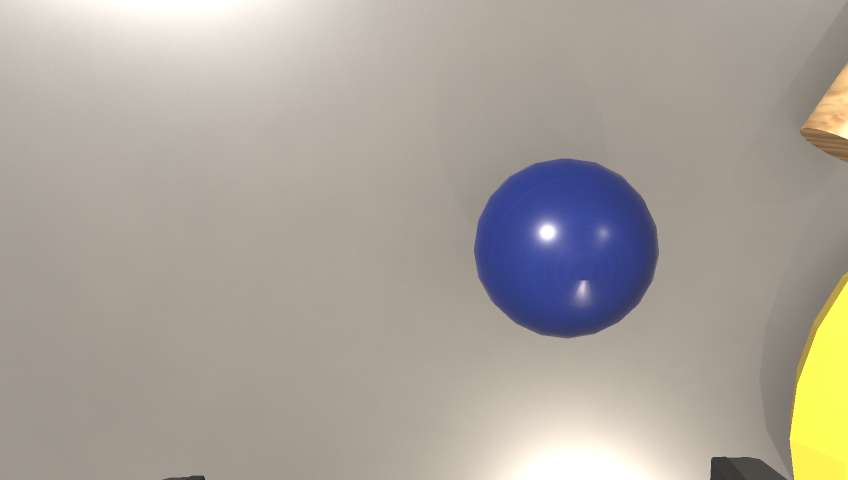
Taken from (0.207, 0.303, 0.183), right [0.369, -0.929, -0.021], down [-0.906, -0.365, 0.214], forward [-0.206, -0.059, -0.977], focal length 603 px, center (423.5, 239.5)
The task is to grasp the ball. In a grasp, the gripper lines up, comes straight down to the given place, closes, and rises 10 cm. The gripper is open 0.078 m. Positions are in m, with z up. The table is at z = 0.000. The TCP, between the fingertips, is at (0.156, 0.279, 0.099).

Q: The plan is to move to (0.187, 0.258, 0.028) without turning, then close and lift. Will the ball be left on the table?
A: No.

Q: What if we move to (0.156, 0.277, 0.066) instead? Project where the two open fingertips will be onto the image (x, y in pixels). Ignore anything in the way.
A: (274, 396) and (646, 381)
